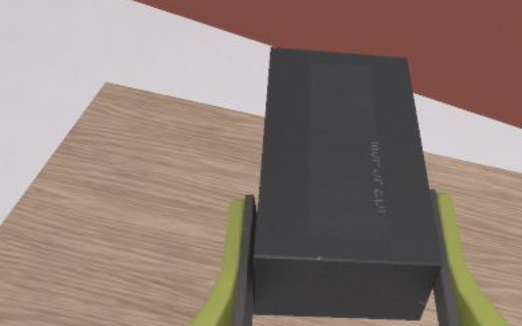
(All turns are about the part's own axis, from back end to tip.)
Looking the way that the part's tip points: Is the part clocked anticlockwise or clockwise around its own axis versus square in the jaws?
clockwise
